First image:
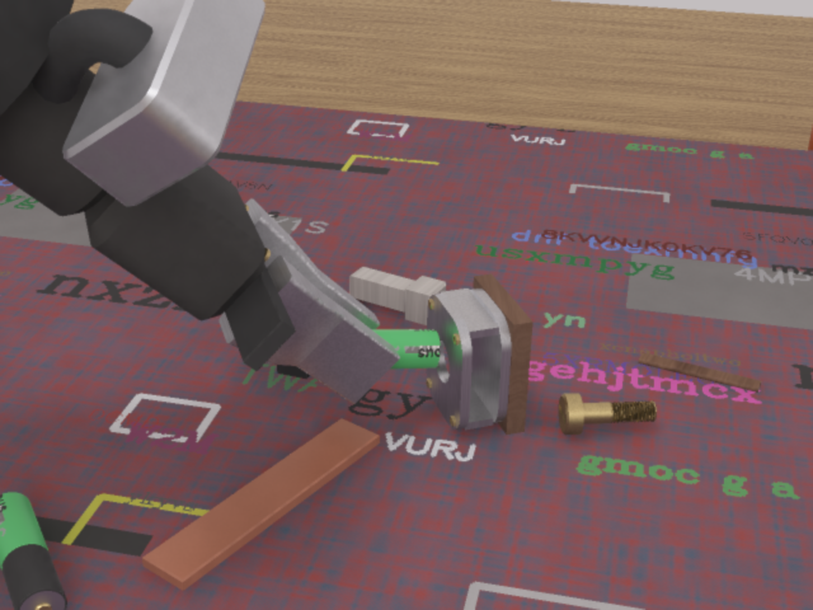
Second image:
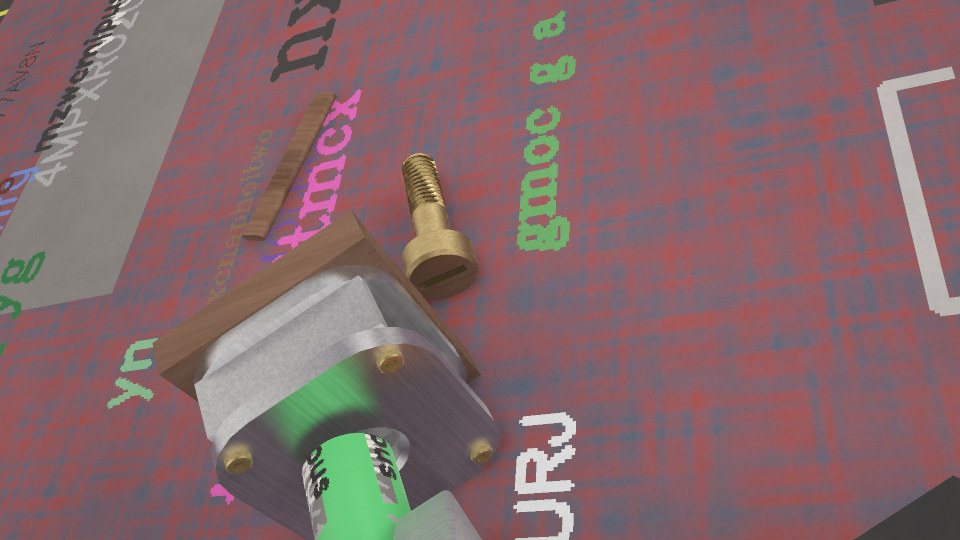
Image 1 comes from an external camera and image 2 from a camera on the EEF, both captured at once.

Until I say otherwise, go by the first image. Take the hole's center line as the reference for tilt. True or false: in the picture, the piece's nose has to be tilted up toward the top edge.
True
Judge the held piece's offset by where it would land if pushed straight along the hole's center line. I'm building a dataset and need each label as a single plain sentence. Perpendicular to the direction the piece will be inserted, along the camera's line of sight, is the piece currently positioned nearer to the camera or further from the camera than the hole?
It is positioned nearer to the camera.
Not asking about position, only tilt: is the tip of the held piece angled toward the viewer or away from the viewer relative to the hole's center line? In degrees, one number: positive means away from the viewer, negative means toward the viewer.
1.2
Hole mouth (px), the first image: (441, 360)
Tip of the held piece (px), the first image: (434, 348)
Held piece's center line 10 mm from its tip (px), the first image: (408, 349)
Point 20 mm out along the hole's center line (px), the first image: (389, 368)
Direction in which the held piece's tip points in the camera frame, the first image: [0.96, -0.01, 0.29]
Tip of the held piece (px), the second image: (347, 463)
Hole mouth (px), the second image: (361, 463)
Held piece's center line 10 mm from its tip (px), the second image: (360, 515)
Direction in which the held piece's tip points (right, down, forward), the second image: [-0.30, -0.58, 0.76]
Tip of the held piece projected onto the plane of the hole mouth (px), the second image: (343, 450)
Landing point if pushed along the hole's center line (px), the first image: (441, 347)
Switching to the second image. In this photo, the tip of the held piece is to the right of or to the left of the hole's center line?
Left
